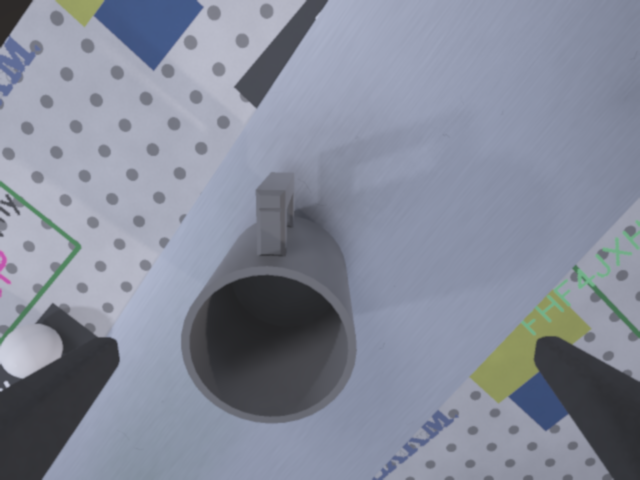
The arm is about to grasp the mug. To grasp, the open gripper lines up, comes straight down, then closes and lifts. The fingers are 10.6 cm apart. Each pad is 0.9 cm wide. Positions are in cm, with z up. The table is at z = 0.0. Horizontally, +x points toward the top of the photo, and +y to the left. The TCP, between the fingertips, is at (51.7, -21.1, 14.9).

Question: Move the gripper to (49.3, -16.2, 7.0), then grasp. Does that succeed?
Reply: No.

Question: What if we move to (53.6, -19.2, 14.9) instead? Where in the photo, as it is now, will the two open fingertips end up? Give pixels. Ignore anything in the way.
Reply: (34, 282) and (468, 281)

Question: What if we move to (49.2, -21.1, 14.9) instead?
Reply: (130, 434) and (521, 435)

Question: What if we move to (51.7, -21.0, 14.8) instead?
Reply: (117, 348) and (528, 347)

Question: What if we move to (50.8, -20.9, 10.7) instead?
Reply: (169, 312) and (471, 311)

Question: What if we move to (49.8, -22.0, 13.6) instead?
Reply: (179, 385) and (538, 385)

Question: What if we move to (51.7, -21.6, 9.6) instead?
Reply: (196, 277) and (483, 276)

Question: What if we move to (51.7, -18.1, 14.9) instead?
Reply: (4, 350) and (418, 349)
